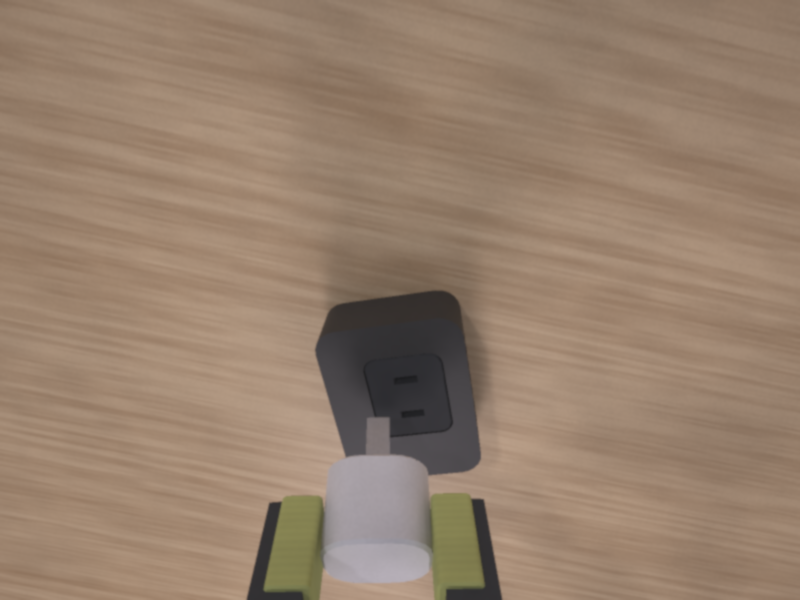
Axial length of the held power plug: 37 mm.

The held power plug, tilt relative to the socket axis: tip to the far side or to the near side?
Near side
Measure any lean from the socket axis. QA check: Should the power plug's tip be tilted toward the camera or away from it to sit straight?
The tip should be tilted 16° away from the camera.
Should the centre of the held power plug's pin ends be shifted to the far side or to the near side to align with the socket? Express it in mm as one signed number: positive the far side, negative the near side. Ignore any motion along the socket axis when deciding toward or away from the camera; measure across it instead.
-6.3
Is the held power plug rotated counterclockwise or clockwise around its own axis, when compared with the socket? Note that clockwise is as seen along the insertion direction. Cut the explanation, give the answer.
Clockwise
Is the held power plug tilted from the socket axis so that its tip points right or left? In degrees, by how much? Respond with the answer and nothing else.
Left, 5 degrees
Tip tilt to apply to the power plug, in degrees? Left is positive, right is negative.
-5°
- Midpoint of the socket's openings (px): (409, 397)
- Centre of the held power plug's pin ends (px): (379, 430)
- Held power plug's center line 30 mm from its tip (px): (377, 534)
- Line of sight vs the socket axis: 37 degrees
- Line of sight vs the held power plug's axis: 57 degrees
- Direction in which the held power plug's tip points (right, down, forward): [-0.01, -0.68, 0.73]
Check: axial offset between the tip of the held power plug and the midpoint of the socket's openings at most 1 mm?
No
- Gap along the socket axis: 8.8 mm
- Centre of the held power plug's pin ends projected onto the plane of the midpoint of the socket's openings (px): (381, 411)
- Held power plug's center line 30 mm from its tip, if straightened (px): (368, 513)
